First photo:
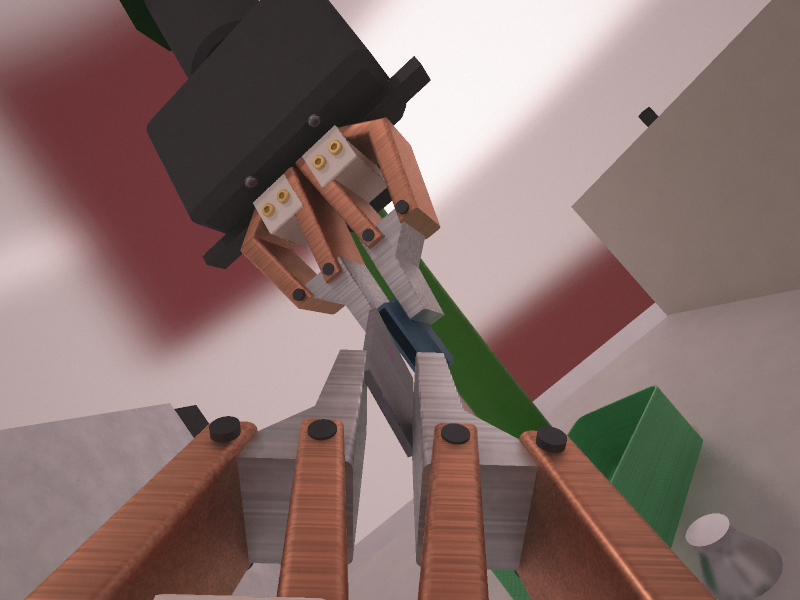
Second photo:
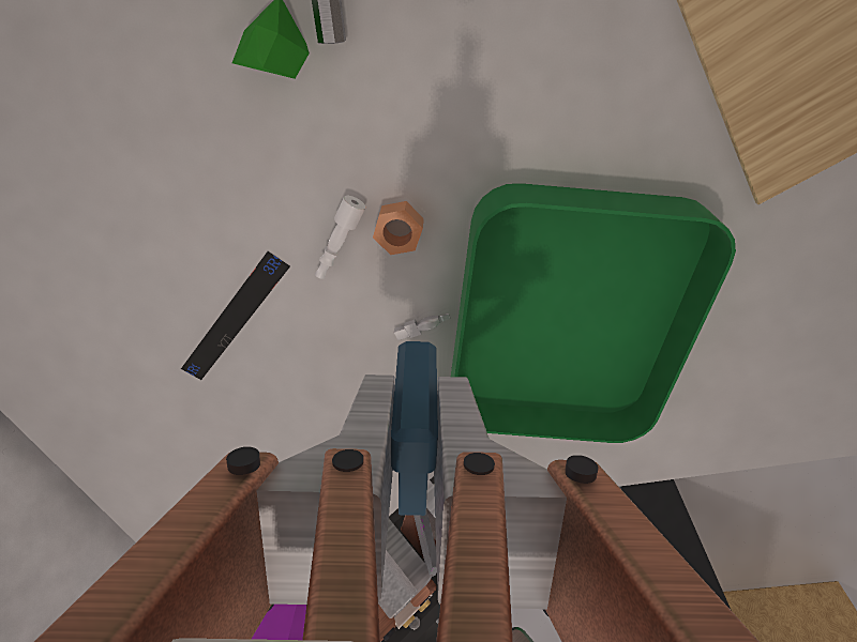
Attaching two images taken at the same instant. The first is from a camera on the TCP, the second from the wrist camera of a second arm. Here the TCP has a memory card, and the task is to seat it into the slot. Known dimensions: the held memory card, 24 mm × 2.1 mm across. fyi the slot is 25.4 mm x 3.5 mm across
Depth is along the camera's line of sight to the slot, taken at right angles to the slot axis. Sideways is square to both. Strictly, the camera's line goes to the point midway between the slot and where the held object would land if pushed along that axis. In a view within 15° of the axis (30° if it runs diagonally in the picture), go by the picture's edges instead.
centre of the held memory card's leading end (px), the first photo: (391, 345)
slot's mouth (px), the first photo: (403, 342)
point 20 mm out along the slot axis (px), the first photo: (384, 352)
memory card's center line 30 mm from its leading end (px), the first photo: (389, 409)
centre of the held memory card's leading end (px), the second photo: (424, 517)
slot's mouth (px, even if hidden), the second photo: (413, 463)
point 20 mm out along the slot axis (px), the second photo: (412, 515)
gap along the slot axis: 20.5 mm
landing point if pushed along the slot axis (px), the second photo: (427, 464)
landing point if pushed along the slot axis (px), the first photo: (410, 336)
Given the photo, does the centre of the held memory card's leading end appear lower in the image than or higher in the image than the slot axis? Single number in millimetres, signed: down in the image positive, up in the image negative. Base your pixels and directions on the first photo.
-0.8
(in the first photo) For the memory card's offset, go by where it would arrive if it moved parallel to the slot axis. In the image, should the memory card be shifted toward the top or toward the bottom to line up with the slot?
Toward the bottom
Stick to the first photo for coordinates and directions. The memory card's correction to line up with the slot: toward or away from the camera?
Away
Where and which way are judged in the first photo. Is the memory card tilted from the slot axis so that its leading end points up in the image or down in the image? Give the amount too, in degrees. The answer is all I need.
up, 25°
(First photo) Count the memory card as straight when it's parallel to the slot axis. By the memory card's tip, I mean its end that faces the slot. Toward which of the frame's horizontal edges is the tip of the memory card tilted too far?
Toward the top edge
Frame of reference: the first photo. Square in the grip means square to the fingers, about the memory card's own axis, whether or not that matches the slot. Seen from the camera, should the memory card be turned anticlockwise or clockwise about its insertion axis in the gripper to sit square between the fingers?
Clockwise
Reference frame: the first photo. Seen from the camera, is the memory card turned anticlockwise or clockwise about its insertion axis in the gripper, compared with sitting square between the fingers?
Anticlockwise
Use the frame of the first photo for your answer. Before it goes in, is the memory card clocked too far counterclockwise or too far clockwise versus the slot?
clockwise
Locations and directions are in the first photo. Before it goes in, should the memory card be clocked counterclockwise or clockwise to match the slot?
counterclockwise
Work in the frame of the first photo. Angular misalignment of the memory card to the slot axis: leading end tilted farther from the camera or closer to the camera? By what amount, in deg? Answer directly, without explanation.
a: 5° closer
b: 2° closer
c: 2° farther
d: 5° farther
d
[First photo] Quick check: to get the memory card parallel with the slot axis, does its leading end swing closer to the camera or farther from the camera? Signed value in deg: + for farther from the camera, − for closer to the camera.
-5
